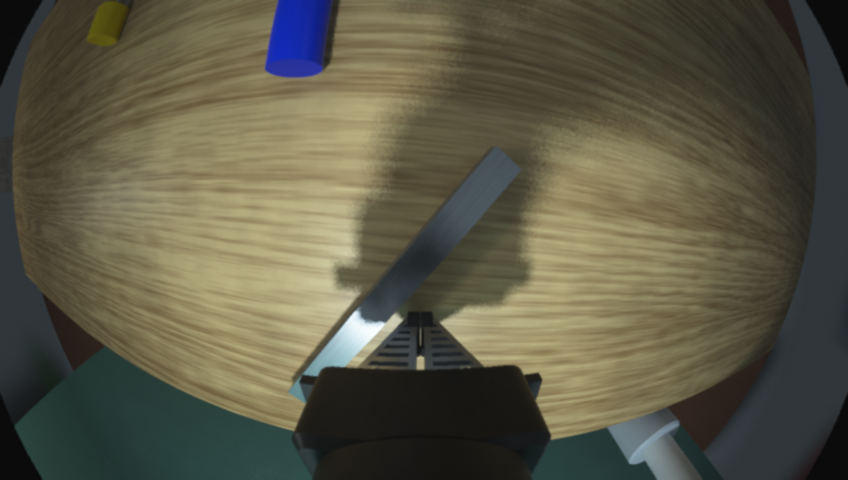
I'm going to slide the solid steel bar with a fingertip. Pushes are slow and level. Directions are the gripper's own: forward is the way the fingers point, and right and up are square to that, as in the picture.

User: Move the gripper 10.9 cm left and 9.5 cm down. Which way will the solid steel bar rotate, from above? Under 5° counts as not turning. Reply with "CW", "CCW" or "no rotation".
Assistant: no rotation

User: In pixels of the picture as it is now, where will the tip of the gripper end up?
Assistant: (291, 411)
